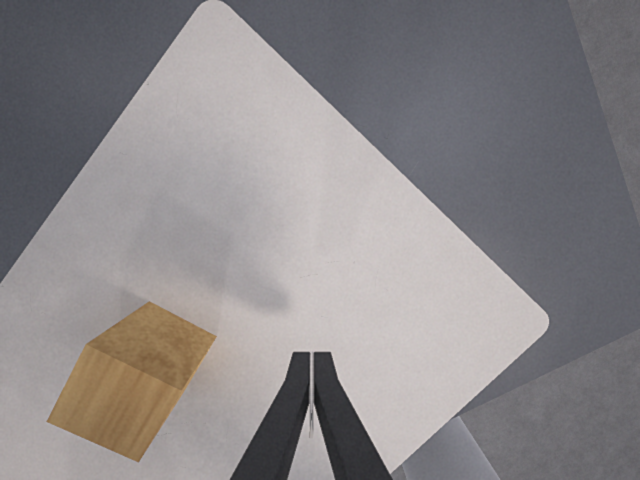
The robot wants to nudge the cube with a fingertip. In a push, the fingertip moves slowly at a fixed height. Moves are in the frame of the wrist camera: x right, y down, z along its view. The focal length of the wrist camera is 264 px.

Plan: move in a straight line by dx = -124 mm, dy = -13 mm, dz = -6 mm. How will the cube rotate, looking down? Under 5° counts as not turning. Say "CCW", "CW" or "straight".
CCW

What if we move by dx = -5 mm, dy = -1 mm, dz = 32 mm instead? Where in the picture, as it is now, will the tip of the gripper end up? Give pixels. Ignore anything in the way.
[305, 338]

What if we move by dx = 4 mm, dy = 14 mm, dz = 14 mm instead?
[319, 374]

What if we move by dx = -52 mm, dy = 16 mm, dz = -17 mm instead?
[201, 413]
